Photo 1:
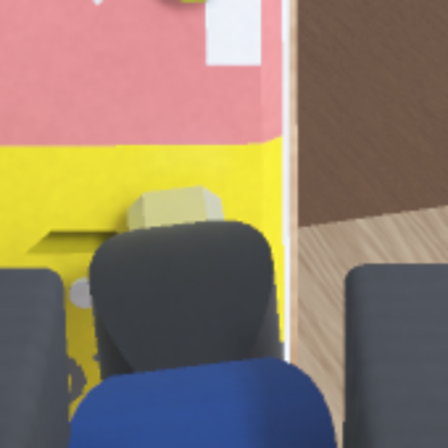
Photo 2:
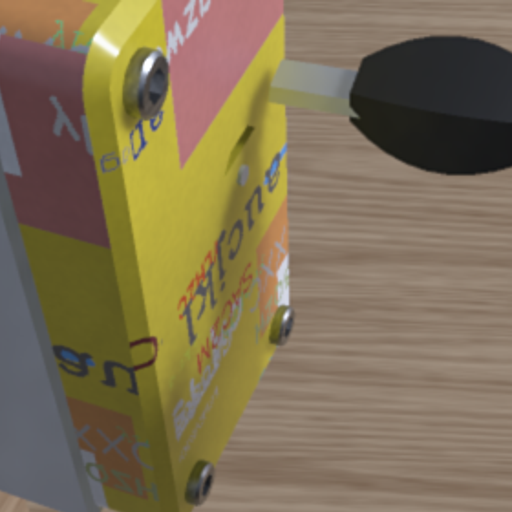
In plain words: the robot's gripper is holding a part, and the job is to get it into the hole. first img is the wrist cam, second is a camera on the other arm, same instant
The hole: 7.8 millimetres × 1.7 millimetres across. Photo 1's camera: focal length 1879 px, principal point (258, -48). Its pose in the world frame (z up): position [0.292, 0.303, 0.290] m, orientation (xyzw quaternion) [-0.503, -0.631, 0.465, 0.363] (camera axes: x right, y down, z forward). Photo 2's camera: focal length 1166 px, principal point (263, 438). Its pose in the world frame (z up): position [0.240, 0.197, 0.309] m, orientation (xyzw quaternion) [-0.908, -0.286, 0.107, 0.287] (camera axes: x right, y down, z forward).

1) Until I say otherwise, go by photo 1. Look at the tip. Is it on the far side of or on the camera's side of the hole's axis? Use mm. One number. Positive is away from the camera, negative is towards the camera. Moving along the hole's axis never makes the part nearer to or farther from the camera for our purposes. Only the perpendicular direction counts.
-4.9
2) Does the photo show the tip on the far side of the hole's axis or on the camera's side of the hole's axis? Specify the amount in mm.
Camera's side, 4.9 mm
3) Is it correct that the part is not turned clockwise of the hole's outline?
Yes
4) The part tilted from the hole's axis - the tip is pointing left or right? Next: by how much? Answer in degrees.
Left, 4.9°
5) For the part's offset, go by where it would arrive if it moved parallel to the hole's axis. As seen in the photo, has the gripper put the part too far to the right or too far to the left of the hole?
It has put it too far to the right.
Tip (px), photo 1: (173, 195)
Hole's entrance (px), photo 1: (82, 242)
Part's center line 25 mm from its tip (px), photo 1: (195, 398)
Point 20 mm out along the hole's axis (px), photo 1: (51, 403)
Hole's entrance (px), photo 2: (239, 145)
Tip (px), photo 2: (275, 76)
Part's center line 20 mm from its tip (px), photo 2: (484, 110)
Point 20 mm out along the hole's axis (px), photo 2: (440, 195)
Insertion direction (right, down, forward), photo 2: [-0.93, -0.29, 0.24]
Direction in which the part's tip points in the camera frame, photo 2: [-0.95, -0.22, 0.20]
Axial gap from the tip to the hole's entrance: 1.4 mm
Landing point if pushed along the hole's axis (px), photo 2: (262, 73)
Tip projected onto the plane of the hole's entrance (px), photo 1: (174, 186)
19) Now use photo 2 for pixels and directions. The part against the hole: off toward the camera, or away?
away
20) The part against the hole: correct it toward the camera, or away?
toward the camera
